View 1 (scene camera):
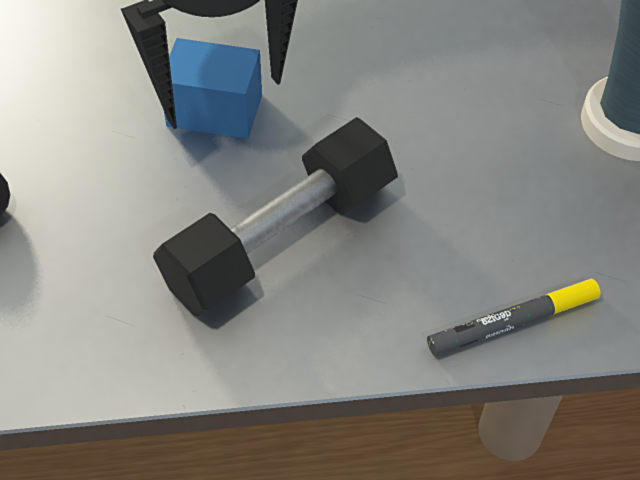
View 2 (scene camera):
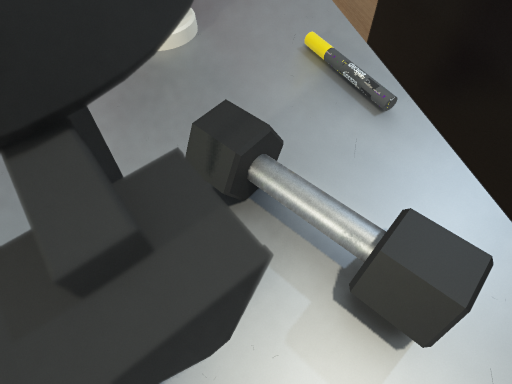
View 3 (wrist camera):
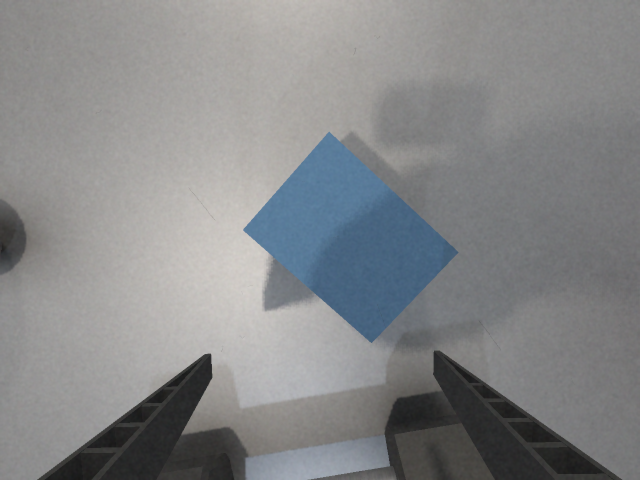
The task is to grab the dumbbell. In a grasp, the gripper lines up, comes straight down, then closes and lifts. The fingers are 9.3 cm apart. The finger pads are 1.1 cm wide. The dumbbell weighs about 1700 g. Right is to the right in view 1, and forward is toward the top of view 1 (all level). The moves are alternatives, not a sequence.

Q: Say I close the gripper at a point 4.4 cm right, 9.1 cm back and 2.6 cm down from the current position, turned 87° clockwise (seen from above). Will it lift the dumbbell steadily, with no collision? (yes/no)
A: no

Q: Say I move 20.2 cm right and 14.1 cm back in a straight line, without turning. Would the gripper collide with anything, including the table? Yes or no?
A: No
